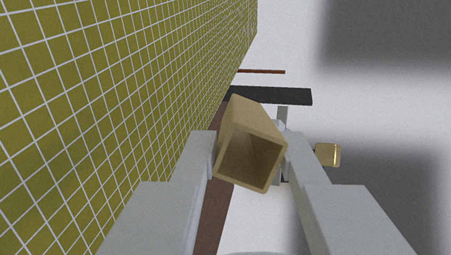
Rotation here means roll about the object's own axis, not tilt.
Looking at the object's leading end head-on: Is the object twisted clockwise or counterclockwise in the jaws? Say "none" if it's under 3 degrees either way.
counterclockwise
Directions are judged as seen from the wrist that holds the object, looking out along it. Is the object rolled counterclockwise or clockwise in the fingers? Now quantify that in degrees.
clockwise, 21.4 degrees
